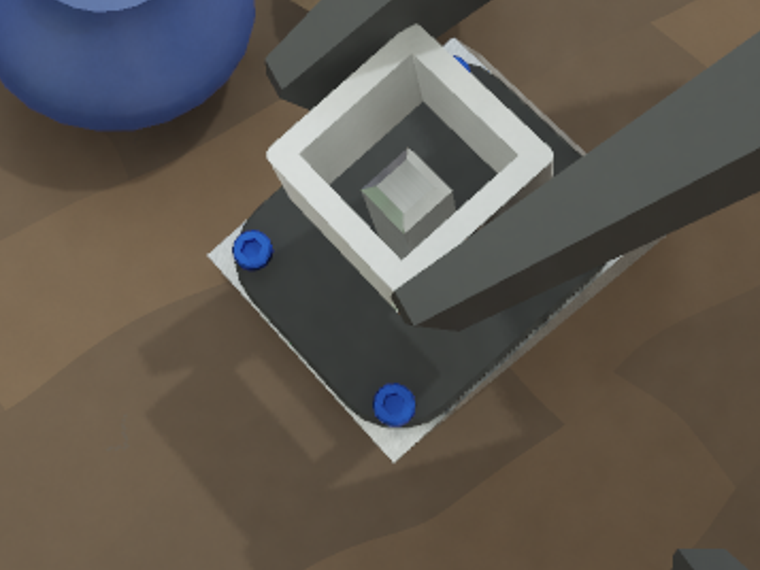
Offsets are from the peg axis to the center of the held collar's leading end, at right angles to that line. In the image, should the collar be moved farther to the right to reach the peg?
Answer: No

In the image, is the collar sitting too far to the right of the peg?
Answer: Yes

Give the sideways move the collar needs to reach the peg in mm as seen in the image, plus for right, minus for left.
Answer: -1.4 mm

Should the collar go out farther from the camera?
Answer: Yes

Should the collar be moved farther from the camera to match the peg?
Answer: Yes

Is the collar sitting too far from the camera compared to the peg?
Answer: No

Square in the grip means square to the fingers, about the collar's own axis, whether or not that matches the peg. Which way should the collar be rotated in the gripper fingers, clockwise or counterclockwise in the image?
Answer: Clockwise

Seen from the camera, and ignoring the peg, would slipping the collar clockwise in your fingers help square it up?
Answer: Yes
